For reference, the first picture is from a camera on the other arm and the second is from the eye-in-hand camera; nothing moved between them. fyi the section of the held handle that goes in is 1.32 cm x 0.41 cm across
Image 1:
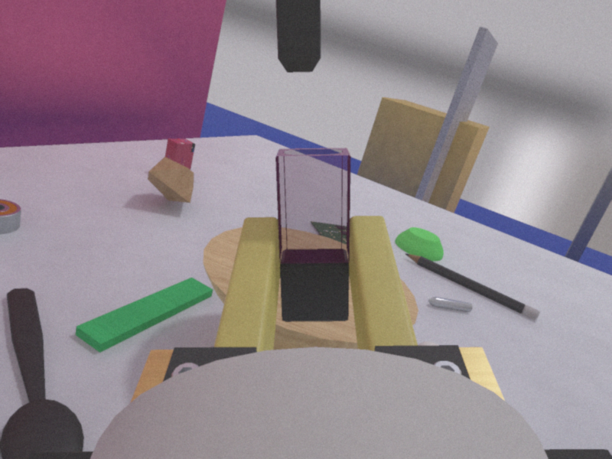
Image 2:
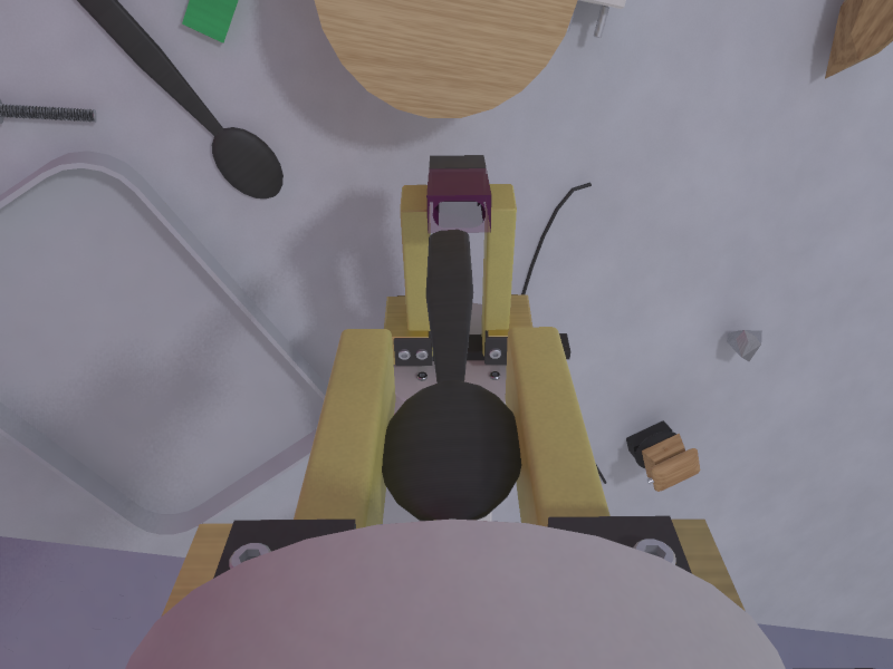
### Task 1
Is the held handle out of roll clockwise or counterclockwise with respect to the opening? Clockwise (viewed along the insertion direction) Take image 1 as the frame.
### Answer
Counterclockwise
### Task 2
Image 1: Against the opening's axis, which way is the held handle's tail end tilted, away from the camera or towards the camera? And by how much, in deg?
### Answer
2° towards
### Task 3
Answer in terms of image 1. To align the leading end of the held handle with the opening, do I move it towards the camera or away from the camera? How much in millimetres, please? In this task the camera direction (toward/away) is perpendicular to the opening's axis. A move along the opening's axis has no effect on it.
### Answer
2 mm towards
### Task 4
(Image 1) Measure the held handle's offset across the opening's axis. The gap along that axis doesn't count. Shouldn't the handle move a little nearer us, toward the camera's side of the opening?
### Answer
Yes
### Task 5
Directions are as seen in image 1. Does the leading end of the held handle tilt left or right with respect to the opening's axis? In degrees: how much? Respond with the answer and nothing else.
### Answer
0°
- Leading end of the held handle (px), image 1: (299, 72)
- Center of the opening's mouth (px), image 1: (313, 151)
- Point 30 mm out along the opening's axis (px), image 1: (311, 52)
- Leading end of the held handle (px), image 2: (448, 233)
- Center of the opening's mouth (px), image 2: (459, 214)
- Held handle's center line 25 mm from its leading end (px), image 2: (449, 265)
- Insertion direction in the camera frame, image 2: [0.00, -0.48, 0.88]
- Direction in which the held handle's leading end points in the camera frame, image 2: [0.00, -0.51, 0.86]
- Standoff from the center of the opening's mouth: 24 mm
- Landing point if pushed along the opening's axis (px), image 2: (448, 209)
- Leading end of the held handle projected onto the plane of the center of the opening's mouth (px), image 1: (301, 150)
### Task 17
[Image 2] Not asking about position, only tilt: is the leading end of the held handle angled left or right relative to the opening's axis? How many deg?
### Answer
0°
